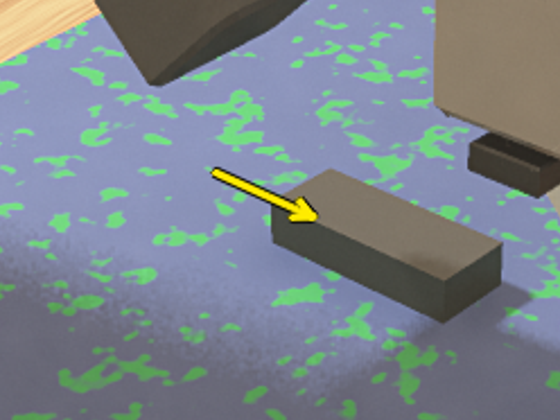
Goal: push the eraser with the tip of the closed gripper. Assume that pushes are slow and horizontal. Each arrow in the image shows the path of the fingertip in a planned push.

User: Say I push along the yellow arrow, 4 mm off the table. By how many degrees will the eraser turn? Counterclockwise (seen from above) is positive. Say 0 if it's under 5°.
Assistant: 0

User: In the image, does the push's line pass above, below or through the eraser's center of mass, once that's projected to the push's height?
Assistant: Through it

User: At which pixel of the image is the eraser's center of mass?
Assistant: [384, 242]

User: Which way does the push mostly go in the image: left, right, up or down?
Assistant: right

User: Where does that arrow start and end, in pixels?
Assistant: From [215, 172] to [312, 216]
